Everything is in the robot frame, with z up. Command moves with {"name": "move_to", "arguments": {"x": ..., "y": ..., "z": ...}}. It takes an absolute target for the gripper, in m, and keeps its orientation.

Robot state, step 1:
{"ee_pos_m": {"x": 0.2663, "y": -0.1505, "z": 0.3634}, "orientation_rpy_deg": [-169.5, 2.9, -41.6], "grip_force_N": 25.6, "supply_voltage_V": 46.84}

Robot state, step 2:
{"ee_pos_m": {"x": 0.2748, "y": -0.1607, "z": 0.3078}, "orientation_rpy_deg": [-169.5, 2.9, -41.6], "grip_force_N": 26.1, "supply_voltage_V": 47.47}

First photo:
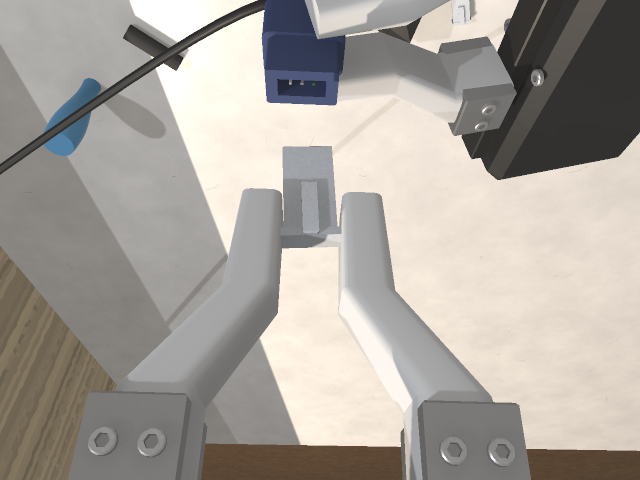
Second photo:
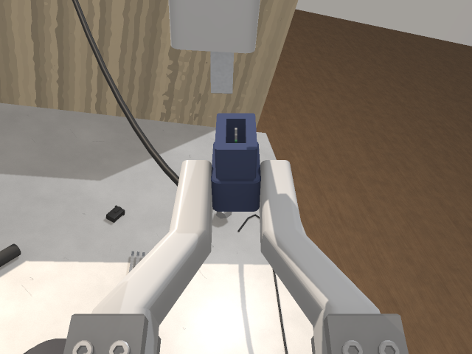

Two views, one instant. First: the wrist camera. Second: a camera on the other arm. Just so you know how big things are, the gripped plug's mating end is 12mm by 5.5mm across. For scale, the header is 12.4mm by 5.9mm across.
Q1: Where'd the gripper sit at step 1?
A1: {"x": 0.2663, "y": -0.1505, "z": 0.3634}
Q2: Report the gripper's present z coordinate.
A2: 0.3078
